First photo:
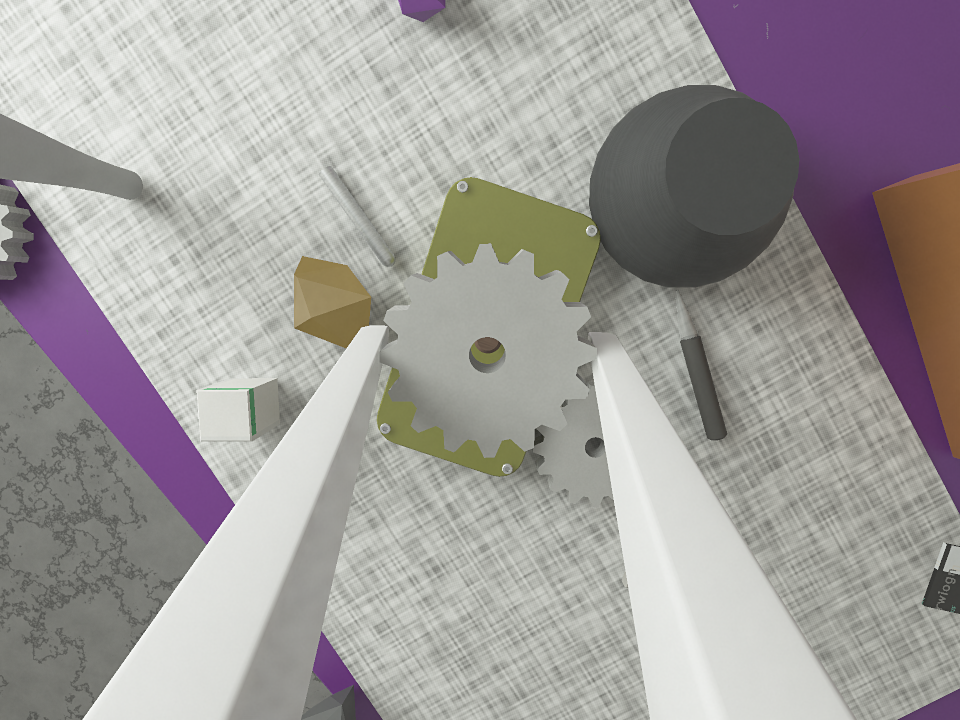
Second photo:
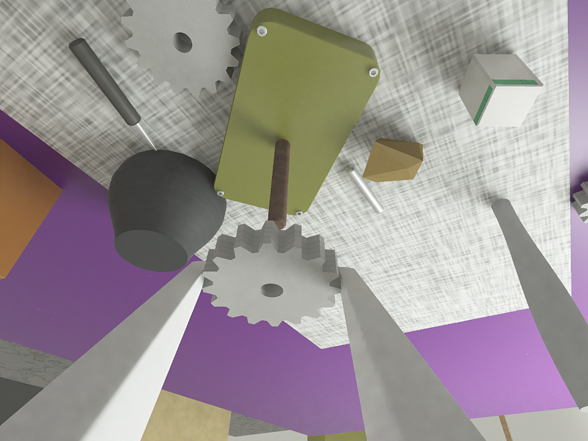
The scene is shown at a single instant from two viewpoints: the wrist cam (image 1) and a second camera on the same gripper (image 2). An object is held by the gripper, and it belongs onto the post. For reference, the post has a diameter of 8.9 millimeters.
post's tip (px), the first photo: [487, 339]
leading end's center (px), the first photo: [487, 347]
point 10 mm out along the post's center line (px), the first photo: [487, 342]
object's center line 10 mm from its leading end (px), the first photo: [487, 354]
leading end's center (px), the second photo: [273, 268]
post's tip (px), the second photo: [276, 225]
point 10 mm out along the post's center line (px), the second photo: [275, 242]
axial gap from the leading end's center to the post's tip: 23.8 mm
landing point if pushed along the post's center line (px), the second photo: [276, 225]
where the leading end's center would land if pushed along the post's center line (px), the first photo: [488, 339]
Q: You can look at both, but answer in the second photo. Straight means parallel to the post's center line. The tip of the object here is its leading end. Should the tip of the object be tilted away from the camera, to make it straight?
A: No
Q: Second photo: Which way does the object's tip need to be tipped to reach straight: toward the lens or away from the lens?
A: Toward the lens, by 5°.
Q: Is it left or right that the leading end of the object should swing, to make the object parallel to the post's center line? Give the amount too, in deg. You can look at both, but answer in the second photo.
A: 0 deg
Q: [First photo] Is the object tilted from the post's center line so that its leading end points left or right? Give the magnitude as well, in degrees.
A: right, 1 deg
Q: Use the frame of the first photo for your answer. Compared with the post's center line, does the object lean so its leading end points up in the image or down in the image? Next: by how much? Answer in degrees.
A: up, 5 deg
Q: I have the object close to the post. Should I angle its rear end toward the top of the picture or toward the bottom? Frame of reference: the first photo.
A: Top
